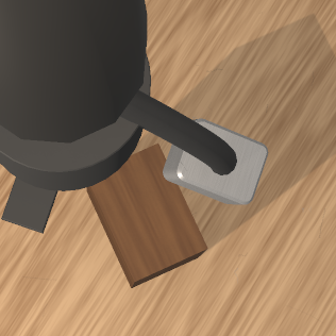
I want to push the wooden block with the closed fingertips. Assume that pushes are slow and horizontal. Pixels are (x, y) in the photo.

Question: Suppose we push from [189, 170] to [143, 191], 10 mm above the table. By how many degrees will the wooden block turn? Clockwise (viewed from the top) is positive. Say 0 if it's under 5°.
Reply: -30

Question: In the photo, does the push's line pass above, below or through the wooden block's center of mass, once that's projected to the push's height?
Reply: Above it

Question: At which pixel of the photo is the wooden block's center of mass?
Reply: [144, 218]
